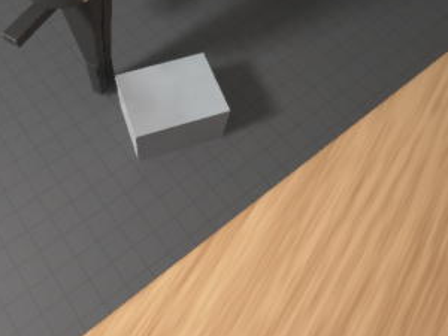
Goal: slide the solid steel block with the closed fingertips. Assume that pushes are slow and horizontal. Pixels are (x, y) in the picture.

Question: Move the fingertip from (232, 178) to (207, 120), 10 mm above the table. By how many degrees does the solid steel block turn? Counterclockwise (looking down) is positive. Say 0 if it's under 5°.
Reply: 23

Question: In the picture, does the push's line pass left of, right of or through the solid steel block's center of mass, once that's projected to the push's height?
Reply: Right of it

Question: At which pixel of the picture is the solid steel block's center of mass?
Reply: (170, 107)

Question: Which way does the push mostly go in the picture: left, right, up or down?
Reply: up
